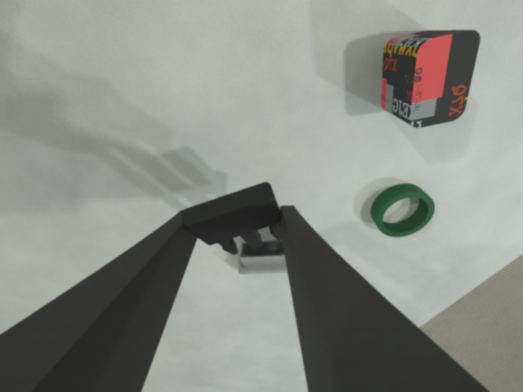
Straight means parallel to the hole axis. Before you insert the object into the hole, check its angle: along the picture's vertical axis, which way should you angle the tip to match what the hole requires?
Up
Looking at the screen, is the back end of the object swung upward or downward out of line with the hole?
upward
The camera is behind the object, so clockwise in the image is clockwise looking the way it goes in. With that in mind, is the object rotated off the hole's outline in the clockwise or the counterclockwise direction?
It's rotated off in the counterclockwise direction.
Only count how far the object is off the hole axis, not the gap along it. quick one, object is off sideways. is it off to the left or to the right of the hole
to the left
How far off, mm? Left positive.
7.6 mm
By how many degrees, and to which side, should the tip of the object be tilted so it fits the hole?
11° to the left
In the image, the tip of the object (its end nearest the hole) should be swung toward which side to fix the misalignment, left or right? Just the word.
left
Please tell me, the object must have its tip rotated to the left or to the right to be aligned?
To the left.
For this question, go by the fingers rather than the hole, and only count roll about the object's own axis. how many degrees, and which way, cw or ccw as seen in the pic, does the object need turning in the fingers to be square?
12° cw
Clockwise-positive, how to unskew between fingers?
+12°
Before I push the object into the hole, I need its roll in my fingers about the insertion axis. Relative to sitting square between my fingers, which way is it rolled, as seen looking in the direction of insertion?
Counterclockwise
